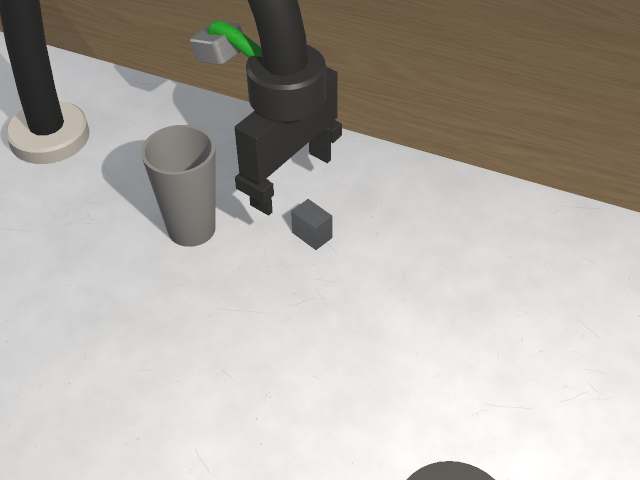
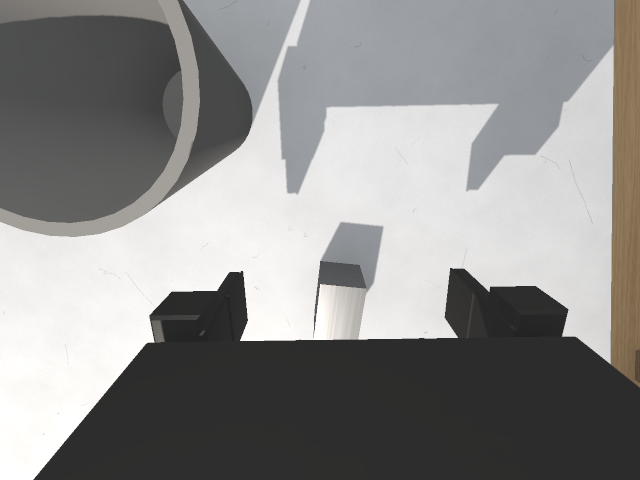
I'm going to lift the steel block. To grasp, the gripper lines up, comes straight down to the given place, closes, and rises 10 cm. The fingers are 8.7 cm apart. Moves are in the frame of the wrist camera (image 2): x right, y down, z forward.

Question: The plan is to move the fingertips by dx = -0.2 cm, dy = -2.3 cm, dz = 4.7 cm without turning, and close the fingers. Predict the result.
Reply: The fingers miss it, and close on air.

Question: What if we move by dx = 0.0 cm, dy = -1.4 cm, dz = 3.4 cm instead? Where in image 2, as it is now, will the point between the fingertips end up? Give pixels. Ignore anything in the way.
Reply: [341, 257]

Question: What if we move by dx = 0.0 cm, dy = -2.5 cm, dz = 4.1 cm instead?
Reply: [341, 237]

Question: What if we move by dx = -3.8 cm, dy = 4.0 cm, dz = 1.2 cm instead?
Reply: [263, 375]

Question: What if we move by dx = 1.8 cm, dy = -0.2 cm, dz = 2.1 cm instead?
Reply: [378, 283]
